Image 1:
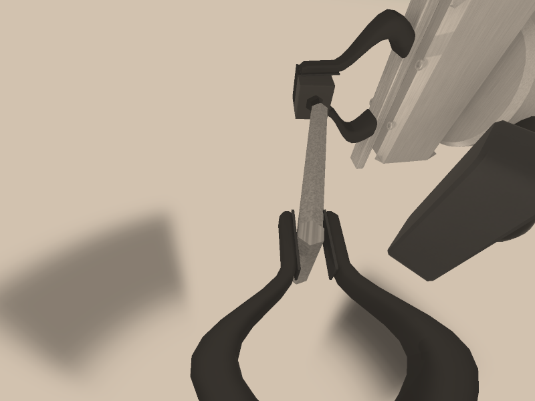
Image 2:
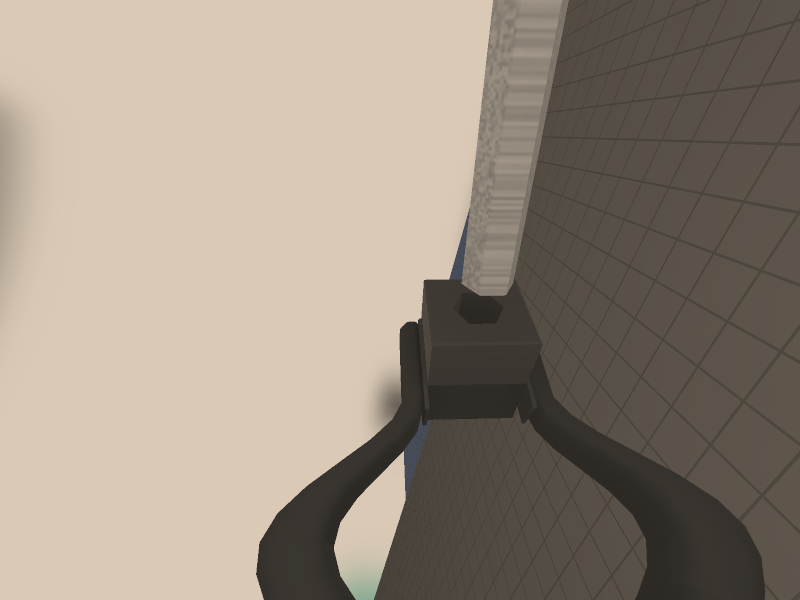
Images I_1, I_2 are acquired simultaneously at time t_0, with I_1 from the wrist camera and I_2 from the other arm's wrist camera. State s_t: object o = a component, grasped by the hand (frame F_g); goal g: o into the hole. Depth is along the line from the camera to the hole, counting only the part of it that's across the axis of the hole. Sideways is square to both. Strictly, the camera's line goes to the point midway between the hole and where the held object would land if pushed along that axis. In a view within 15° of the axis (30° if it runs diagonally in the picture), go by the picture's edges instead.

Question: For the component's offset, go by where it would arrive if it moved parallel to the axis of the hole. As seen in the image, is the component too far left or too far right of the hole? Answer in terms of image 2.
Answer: Too far right
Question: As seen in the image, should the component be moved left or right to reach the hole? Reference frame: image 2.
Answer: Left
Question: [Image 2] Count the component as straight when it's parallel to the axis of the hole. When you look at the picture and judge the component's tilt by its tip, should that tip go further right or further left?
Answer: The tip should go further left.
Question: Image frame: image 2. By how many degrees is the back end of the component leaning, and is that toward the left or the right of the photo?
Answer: 3°, toward the left.
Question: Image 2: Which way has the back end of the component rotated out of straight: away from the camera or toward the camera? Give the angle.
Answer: Away from the camera, 10°
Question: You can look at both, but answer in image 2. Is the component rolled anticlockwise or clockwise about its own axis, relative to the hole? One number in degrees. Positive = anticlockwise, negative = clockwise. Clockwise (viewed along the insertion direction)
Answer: 0
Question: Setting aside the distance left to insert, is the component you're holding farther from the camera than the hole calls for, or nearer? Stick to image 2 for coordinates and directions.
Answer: Nearer
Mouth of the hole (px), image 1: (314, 103)
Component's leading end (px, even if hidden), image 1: (319, 110)
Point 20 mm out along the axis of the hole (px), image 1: (319, 126)
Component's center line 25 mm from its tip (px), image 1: (316, 141)
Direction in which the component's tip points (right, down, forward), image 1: [0.17, -0.76, 0.62]
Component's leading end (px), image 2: (486, 285)
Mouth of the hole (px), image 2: (478, 307)
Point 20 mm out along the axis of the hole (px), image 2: (499, 207)
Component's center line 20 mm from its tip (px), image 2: (506, 159)
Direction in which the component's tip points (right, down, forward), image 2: [-0.01, 0.85, 0.53]
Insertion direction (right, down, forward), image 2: [-0.01, 0.74, 0.67]
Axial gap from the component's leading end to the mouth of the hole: 6.4 mm
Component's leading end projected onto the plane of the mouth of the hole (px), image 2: (480, 313)
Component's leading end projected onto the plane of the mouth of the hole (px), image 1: (317, 103)
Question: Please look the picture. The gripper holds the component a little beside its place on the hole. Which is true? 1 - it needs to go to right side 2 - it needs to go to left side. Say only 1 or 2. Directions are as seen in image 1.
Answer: 2
